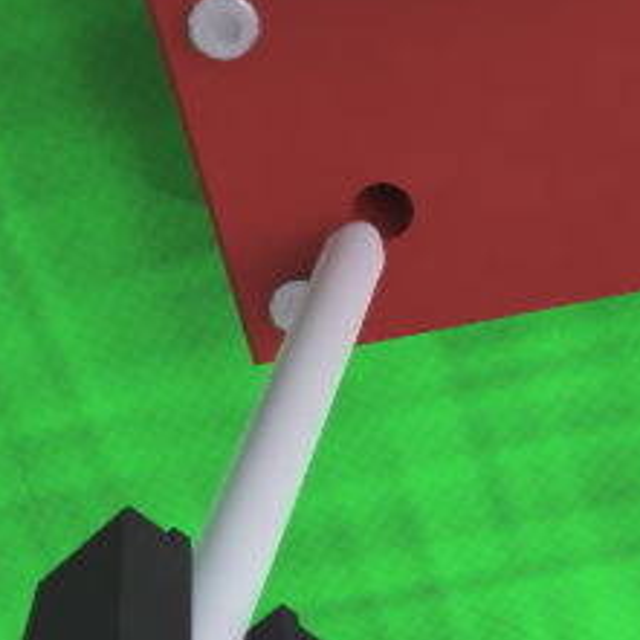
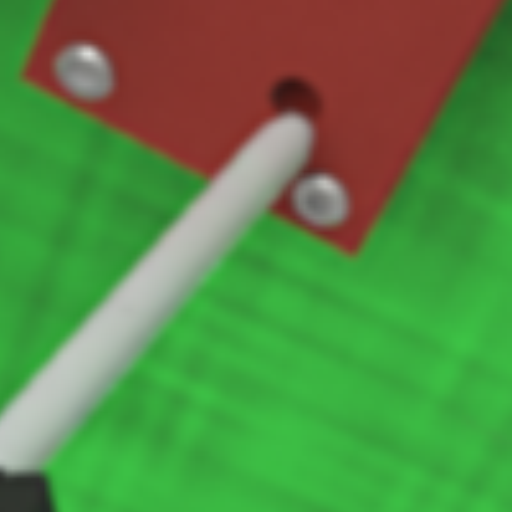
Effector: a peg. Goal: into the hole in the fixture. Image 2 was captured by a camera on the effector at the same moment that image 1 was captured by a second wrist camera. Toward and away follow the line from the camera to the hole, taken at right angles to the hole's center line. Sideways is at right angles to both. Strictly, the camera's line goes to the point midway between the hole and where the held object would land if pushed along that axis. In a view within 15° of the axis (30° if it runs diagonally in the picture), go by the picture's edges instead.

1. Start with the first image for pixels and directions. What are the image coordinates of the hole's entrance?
(382, 212)
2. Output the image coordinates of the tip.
(359, 240)
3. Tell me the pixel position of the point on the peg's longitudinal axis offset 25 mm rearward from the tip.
(298, 392)
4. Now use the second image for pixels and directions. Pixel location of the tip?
(296, 131)
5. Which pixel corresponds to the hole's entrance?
(296, 100)
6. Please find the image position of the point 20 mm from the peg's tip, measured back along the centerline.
(188, 253)
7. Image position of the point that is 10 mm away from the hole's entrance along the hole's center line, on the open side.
(259, 154)
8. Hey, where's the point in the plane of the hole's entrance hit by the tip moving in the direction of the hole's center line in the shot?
(301, 124)
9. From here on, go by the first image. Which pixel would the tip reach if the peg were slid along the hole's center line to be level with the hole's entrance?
(360, 232)
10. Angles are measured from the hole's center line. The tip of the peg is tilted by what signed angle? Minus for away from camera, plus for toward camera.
-4°
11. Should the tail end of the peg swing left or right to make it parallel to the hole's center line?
Right
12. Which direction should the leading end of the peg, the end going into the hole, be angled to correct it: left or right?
left
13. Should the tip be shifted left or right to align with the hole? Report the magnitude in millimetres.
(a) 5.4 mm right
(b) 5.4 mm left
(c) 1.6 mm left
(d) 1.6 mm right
d
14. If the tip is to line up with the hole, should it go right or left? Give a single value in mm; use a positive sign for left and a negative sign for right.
-1.6
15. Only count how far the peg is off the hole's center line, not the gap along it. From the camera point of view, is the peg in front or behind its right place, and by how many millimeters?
Behind, 1.8 mm
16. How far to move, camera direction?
1.8 mm toward the camera.
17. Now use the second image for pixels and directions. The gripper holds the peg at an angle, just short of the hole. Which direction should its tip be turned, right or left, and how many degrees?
Left, 5 degrees
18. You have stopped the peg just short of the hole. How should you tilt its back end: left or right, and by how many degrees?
Right, 5°
